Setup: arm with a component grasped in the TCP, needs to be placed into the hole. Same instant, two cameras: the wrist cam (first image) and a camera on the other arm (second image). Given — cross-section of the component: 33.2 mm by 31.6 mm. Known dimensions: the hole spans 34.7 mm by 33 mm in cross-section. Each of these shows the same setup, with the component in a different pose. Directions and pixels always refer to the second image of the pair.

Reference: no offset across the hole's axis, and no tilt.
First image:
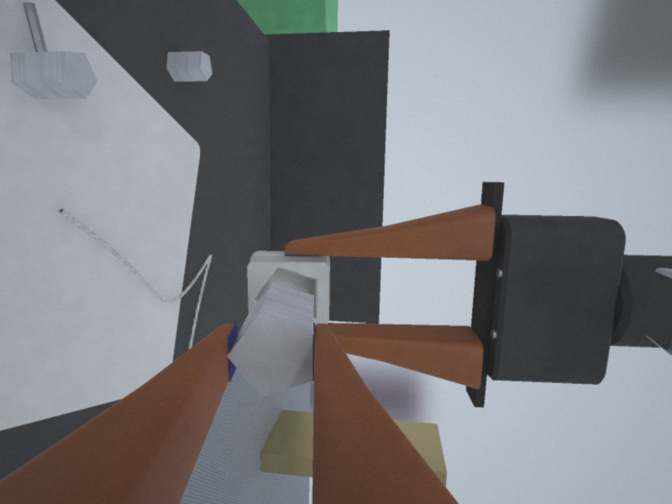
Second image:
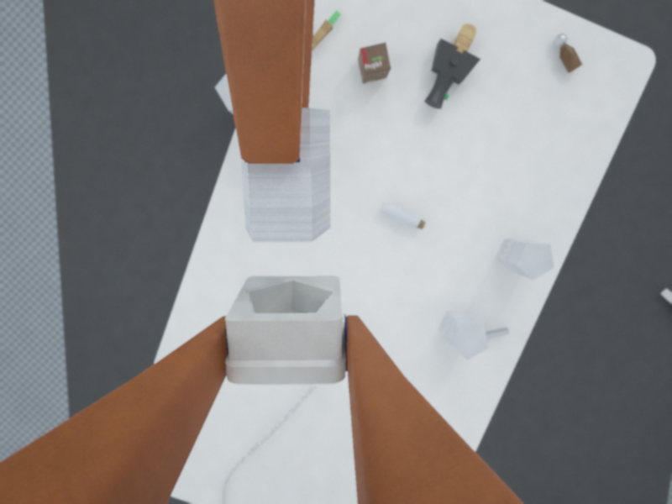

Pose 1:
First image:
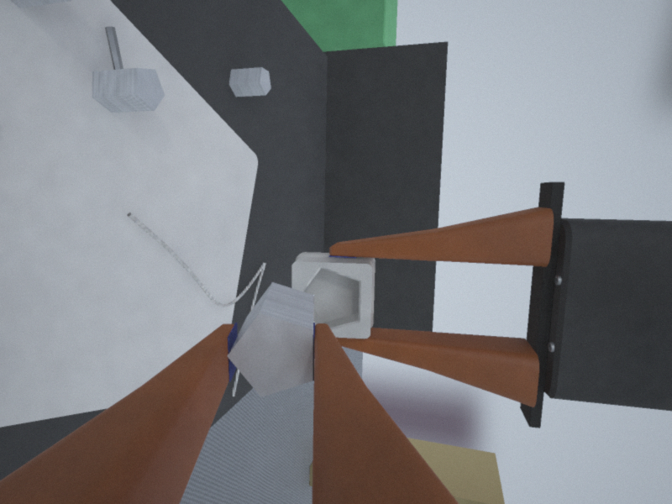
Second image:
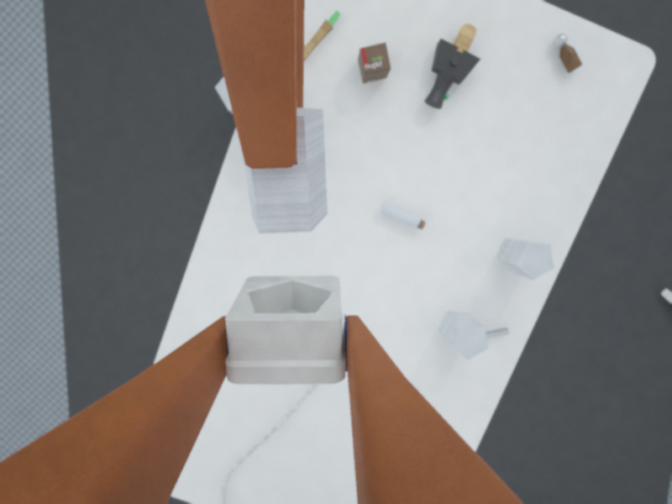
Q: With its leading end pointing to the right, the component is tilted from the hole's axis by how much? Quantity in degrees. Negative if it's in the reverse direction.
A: 3
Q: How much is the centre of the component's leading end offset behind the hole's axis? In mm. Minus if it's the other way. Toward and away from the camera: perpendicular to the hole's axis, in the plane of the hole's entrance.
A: 20
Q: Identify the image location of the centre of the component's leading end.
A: (288, 219)

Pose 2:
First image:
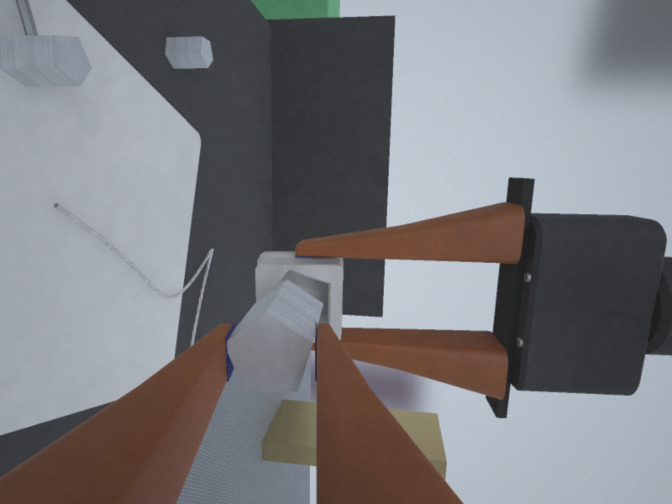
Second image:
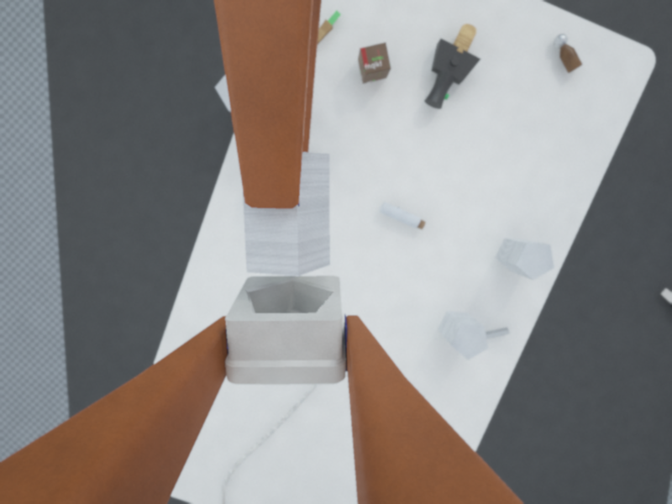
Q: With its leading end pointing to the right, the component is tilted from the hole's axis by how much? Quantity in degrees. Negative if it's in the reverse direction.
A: -1
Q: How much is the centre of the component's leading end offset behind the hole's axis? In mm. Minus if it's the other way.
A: 4
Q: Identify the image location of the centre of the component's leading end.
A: (286, 265)

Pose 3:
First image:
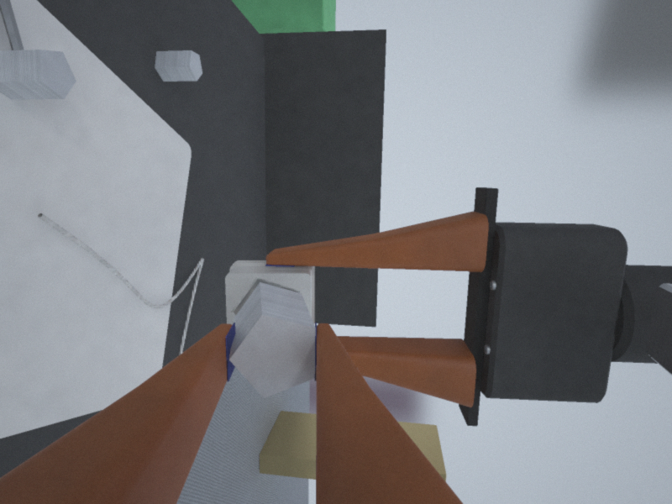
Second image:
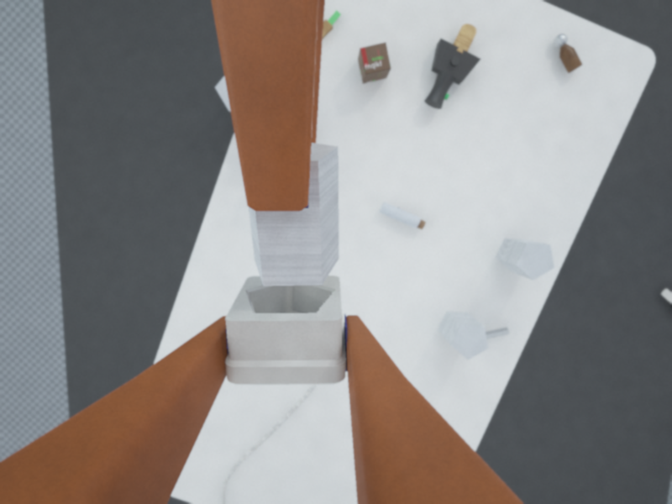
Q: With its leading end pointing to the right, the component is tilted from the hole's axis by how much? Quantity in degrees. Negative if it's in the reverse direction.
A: 2
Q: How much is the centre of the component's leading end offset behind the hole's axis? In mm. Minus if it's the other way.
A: -3
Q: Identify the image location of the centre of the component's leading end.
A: (295, 265)

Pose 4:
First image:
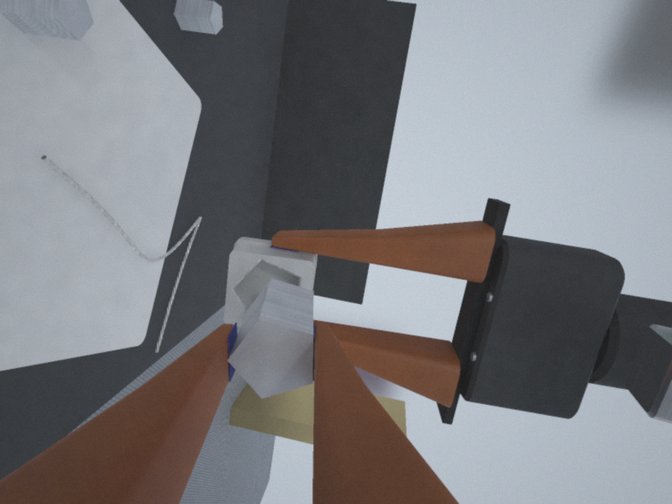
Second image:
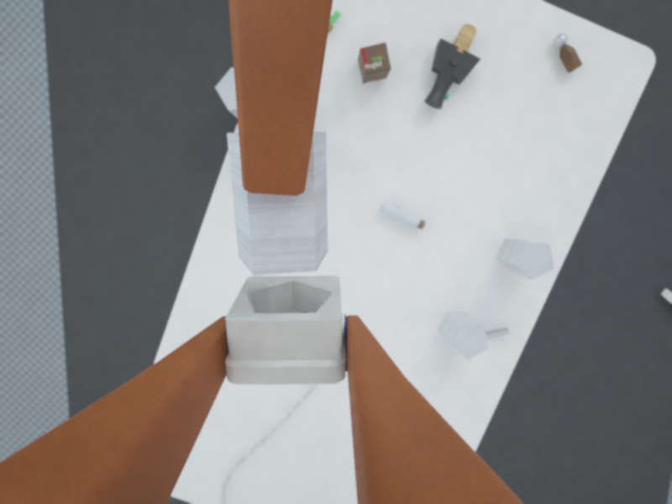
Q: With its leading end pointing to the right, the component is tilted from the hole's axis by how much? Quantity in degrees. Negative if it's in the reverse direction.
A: 1
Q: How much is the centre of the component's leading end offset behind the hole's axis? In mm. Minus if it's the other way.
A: -10
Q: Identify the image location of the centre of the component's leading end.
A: (284, 259)
